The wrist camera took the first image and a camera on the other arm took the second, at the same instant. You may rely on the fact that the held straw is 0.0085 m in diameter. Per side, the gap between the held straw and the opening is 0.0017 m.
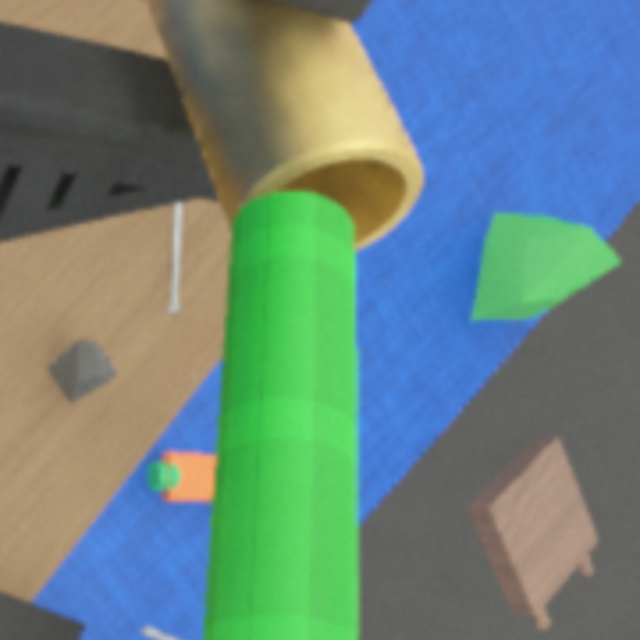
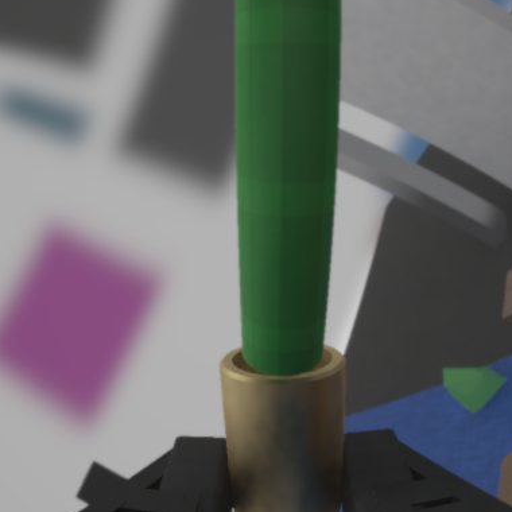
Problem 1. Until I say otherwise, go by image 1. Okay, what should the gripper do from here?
Swing the held straw's rear end 17 degrees right and 12 degrees to the far side, pivoting on its tip. Shift the held straw 0.0031 m right and 0.0028 m to the far side. Then push it straight in.
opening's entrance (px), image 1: (330, 210)
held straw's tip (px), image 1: (292, 232)
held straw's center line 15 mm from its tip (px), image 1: (287, 419)
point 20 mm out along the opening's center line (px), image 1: (429, 457)
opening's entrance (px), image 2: (282, 357)
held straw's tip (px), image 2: (282, 349)
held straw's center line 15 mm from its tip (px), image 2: (285, 212)
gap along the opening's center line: 0.0023 m
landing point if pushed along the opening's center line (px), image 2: (283, 369)
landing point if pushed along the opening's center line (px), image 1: (282, 207)
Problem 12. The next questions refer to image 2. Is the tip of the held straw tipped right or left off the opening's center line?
left
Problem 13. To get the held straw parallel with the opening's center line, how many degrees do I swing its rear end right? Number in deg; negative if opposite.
-3
